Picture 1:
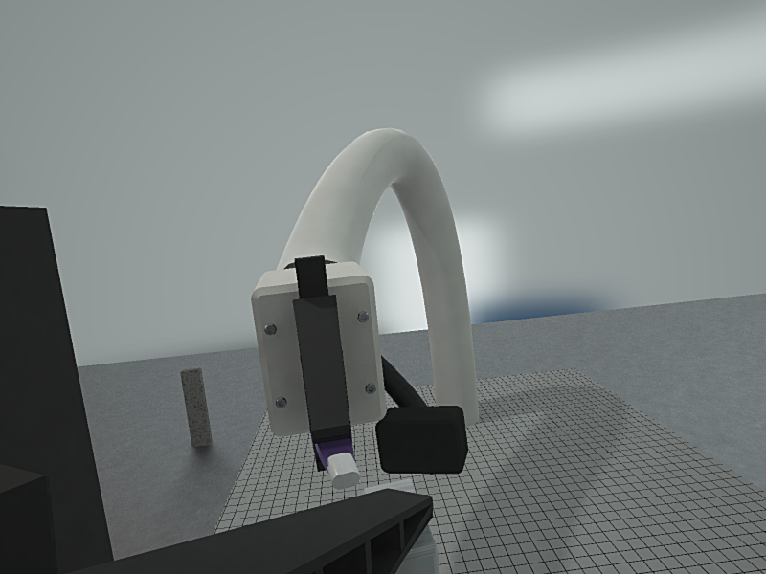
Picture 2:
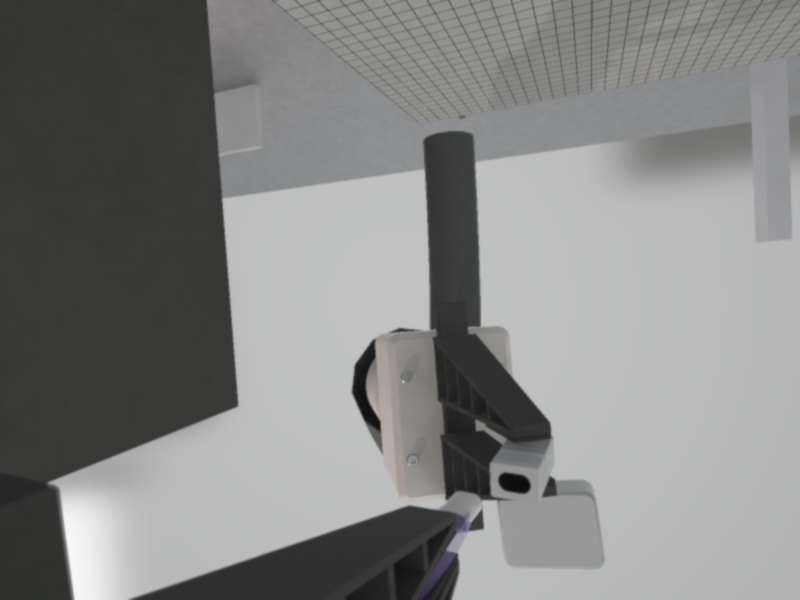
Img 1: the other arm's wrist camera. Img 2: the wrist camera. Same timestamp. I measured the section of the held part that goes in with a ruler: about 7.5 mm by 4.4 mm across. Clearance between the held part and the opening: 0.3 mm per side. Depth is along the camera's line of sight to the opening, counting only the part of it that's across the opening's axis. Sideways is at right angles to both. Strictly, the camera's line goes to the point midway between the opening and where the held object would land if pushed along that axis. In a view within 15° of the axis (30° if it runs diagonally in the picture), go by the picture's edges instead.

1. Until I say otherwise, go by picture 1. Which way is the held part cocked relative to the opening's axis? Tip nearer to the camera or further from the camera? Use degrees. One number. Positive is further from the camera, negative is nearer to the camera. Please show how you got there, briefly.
Tip at (346,480)
10 mm back along its center line: (339,460)
If it were straight, that would be at (343,460)
The difference has a component of 1.0 px nearer to the camera
At about 3.33 px/mm, that's 1.0 / 3.33 = 0.3 mm
Its rear end leans asin(0.3 / 10) = 2° that way, so its tip points further from the camera
=> +2
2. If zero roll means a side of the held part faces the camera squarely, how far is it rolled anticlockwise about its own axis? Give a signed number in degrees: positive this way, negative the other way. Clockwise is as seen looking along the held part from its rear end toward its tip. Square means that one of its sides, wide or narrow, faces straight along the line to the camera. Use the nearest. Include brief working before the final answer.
Across its tip, its midline runs from (332,484) to (360,477)
Square to the camera, that would run from (332,486) to (360,474)
So it's rolled about 10° anticlockwise
=> +10
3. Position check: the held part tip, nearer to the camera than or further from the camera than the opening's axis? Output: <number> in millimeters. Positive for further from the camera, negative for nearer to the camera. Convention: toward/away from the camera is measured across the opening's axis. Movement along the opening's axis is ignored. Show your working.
Tip at (346,480), opening at (389,499)
Gap along the axis ≈ 7.5 mm
Pushed straight in, it lands at (349,498)
Its miss has a component of 12.2 px nearer to the camera
Scale that way ≈ 3.72 px/mm
Offset = 12.2 / 3.72 = 3.3 mm
=> -3.3
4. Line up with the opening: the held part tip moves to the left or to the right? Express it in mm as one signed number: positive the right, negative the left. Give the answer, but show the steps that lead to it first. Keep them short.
Tip at (346,480), opening at (389,499)
Gap along the axis ≈ 7.5 mm
Pushed straight in, it lands at (349,498)
Its miss has a component of 38.7 px to the left
Scale that way ≈ 4.21 px/mm
Offset = 38.7 / 4.21 = 9.2 mm
=> +9.2
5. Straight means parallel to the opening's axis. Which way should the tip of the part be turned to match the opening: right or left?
Left
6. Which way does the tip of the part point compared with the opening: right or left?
Right
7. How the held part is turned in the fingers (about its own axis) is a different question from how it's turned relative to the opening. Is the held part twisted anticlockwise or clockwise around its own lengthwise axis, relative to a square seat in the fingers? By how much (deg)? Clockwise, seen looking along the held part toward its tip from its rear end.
0 degrees
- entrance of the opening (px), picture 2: (514,483)
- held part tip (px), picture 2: (467,500)
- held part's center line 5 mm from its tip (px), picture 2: (459,511)
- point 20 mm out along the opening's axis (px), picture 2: (492,525)
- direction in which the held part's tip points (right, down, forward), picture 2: [0.52, -0.13, 0.84]
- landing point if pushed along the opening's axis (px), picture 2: (477,487)
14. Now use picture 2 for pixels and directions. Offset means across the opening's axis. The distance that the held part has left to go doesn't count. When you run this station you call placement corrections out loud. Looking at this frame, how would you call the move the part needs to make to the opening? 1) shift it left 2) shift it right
2
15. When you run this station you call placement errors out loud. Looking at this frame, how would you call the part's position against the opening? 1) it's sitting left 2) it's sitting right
1
